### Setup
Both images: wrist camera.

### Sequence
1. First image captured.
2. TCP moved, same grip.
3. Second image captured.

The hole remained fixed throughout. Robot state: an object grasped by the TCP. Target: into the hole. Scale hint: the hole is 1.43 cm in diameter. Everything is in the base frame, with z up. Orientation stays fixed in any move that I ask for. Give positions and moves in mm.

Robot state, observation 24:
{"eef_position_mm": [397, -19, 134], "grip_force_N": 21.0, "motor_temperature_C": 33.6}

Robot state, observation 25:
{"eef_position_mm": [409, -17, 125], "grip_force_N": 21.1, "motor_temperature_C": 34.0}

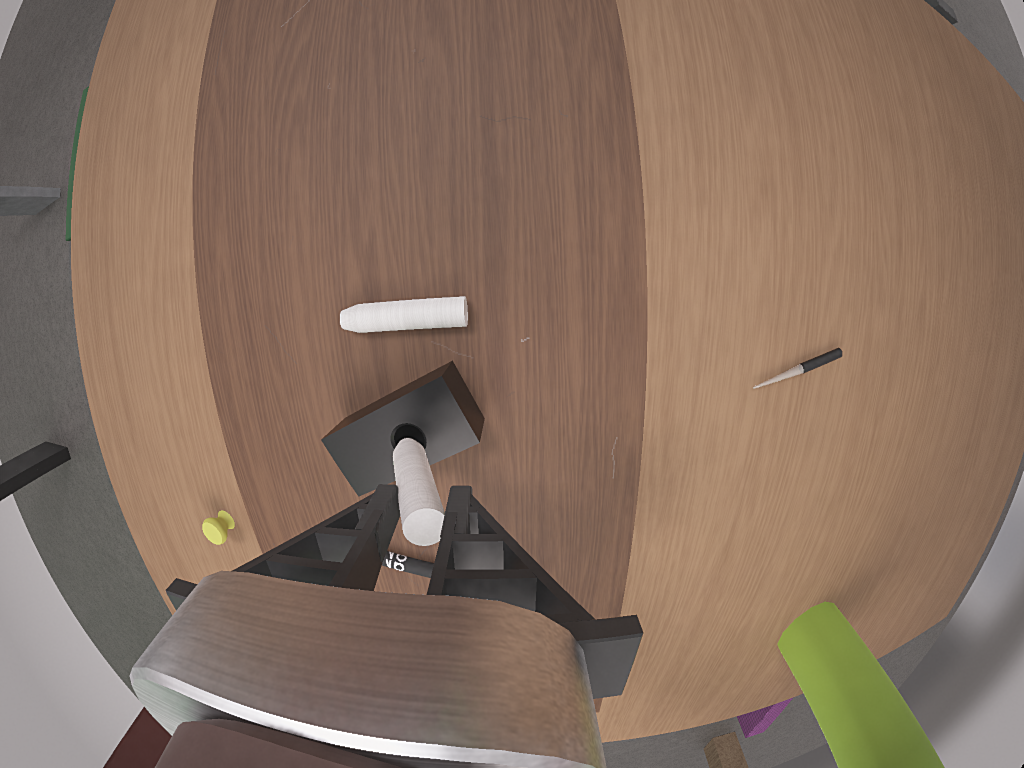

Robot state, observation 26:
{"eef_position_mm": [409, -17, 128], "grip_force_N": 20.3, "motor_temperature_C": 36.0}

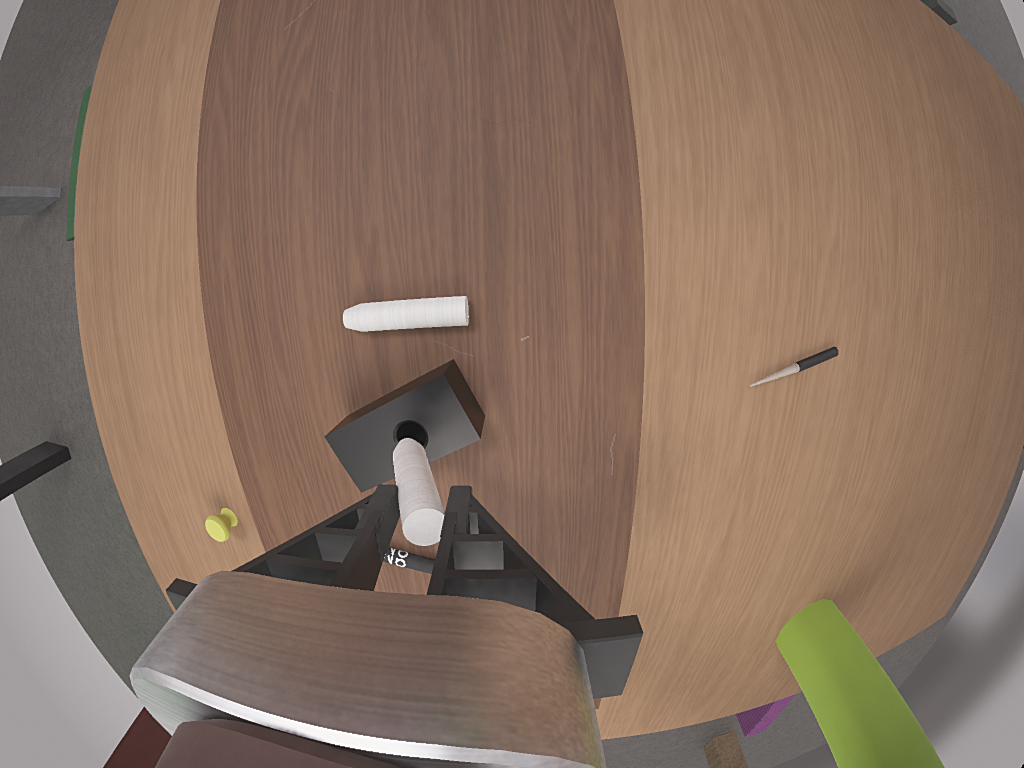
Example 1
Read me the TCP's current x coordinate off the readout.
409 mm
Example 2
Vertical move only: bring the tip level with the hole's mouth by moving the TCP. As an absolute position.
[409, -17, 119]
